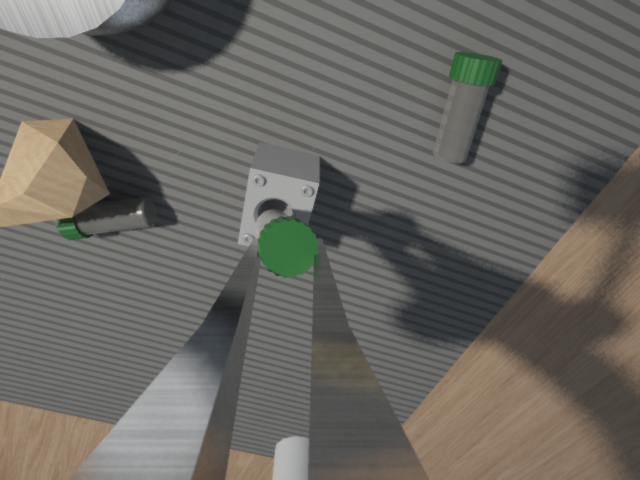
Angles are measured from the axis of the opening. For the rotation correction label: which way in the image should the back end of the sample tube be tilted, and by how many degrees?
Left, 8.1°
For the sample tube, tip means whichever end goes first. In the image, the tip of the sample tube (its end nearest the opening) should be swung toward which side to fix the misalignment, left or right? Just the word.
right
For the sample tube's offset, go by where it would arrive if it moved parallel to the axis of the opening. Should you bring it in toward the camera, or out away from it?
Out away from it
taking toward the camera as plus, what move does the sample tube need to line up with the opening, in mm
-2.1 mm
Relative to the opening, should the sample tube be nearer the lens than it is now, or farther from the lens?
Farther
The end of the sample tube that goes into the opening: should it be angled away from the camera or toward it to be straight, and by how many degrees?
Toward the camera, 23.8°
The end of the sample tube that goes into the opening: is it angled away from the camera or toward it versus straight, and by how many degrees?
Away from the camera, 23.8°
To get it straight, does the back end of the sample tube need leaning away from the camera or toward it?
Away from the camera
